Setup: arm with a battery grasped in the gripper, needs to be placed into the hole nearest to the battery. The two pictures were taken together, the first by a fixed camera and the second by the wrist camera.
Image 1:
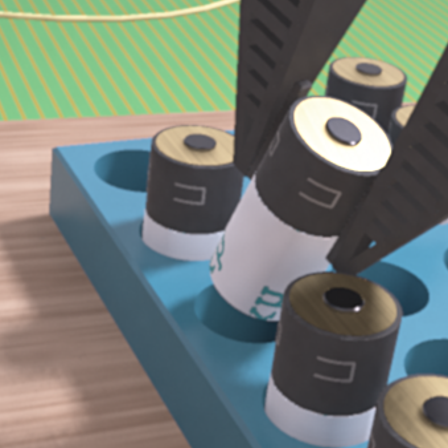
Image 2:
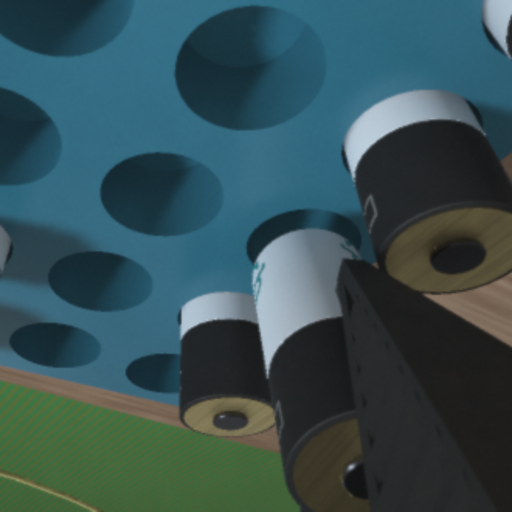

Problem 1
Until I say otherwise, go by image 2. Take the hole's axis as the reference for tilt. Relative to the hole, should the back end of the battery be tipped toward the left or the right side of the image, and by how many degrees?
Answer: Toward the left side, 5 degrees
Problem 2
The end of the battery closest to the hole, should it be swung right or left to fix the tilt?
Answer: It should be swung right.
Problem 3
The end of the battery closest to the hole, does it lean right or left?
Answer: It leans left.
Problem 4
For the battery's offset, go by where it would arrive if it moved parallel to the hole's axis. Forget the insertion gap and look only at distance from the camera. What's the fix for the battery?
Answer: Move it away from the camera.
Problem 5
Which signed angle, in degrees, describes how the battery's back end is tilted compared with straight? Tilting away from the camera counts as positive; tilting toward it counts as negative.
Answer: -19°
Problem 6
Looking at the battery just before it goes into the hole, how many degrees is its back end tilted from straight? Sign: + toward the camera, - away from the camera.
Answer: +19°
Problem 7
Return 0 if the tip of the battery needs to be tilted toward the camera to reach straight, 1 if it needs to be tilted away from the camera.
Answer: 0
